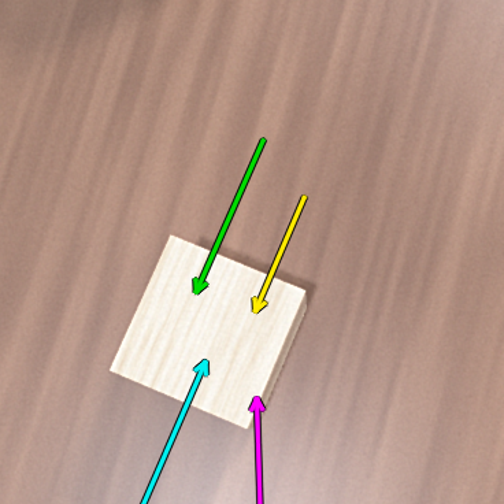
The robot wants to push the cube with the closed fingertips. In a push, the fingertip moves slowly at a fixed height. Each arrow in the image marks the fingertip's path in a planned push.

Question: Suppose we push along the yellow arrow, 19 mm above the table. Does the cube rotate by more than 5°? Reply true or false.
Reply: true
